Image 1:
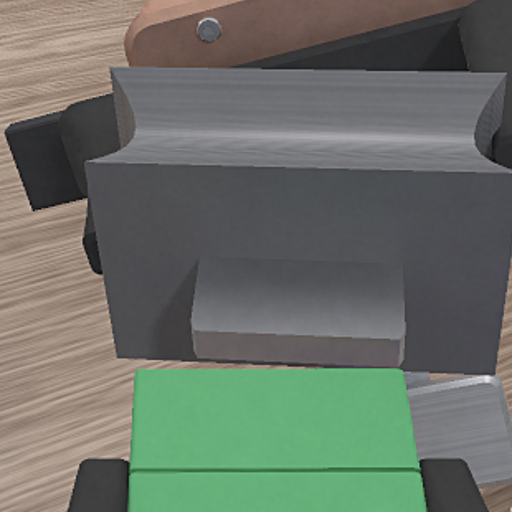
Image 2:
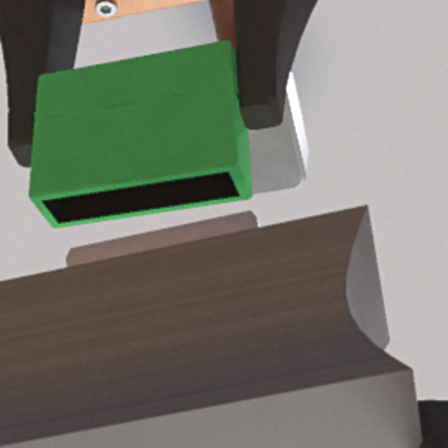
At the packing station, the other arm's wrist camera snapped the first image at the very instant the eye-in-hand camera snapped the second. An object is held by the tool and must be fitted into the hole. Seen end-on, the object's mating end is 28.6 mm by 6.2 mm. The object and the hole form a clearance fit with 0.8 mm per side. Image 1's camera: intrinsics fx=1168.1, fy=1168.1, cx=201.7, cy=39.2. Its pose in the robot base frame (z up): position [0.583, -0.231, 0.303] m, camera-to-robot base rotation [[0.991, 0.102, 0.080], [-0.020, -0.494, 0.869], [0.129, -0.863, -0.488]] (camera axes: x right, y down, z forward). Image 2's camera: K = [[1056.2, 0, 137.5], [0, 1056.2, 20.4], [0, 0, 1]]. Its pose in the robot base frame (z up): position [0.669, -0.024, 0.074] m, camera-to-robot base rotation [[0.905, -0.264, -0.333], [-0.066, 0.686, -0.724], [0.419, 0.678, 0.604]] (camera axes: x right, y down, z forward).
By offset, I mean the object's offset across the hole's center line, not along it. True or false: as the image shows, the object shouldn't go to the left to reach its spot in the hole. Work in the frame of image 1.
False
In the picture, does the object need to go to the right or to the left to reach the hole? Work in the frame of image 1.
It needs to go to the left.
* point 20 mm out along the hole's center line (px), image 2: x=138, y=320
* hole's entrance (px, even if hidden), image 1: x=267, y=394
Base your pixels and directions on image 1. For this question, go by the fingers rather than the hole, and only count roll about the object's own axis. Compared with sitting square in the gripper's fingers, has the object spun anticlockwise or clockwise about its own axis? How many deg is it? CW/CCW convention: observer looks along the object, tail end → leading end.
15.1° anticlockwise
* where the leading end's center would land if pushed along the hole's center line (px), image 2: x=163, y=188
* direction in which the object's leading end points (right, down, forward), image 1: [-0.10, 0.60, -0.79]
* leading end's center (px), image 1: x=296, y=349
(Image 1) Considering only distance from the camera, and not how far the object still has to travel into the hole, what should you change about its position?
Move it closer to the camera
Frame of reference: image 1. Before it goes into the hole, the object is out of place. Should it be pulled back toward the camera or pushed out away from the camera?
Pulled back
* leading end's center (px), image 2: x=164, y=238
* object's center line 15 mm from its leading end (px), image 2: x=175, y=334
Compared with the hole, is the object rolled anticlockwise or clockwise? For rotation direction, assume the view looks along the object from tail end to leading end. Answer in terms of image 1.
clockwise
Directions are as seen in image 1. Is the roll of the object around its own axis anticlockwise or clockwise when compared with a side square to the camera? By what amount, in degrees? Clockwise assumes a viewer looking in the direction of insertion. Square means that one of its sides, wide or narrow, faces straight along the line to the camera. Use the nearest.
2.7° clockwise
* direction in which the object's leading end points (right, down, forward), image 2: [-0.09, -0.75, 0.66]
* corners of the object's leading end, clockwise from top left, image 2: x=70, y=248, x=250, y=210, x=257, y=229, x=81, y=265
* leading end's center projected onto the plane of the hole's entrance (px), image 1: x=301, y=403
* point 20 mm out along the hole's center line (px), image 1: x=260, y=274
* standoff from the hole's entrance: 8.5 mm
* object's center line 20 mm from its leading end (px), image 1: x=302, y=239
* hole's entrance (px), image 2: x=140, y=198
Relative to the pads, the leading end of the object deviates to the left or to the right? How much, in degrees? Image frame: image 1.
5.2° left
